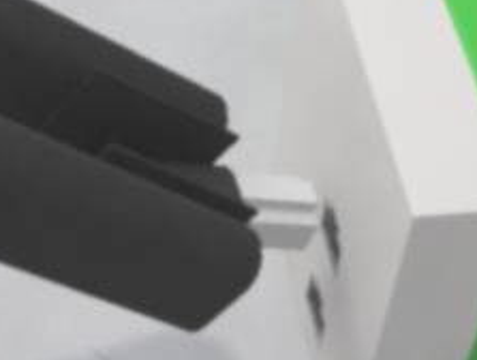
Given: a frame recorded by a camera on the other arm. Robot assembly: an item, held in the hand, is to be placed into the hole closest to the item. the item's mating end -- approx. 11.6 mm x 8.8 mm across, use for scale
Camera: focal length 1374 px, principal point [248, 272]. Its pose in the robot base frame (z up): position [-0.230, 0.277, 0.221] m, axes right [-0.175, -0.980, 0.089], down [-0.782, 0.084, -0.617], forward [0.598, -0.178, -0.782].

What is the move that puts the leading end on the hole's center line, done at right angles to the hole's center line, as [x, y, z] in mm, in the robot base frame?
[-2.7, 0.0, -4.2]
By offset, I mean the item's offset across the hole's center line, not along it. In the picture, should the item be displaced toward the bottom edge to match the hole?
Yes
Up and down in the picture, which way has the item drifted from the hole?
Up
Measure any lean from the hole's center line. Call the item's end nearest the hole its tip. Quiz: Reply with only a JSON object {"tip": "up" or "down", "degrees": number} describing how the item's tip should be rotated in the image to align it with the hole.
{"tip": "up", "degrees": 7}
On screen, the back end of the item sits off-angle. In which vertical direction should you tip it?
Down
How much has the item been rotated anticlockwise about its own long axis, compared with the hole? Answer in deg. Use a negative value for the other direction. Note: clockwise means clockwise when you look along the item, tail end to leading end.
1
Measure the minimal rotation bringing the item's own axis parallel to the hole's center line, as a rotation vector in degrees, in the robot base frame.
[-18, 0, -5]
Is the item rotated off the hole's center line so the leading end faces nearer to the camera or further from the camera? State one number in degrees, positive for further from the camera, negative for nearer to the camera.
17
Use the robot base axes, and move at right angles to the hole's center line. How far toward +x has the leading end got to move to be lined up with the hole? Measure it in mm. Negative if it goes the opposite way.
-2.7
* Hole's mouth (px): [331, 237]
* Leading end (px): [303, 213]
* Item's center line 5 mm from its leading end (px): [278, 211]
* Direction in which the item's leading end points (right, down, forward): [0.89, 0.04, 0.46]
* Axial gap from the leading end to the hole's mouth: 5.1 mm
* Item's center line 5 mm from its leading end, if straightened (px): [275, 215]
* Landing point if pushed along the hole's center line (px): [331, 211]
